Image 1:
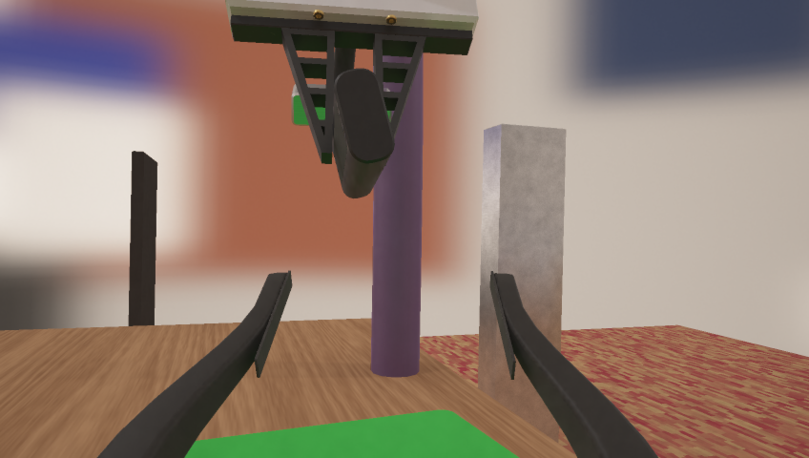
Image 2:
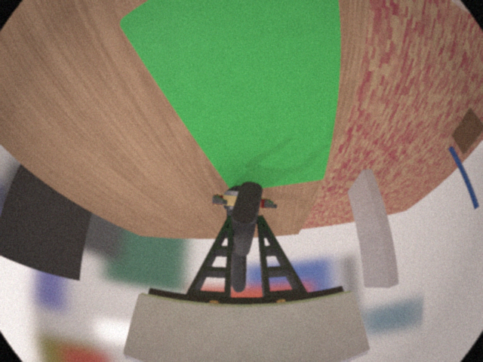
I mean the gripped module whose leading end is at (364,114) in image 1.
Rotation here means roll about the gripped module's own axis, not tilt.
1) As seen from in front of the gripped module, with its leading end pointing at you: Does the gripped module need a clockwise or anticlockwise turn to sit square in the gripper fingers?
clockwise
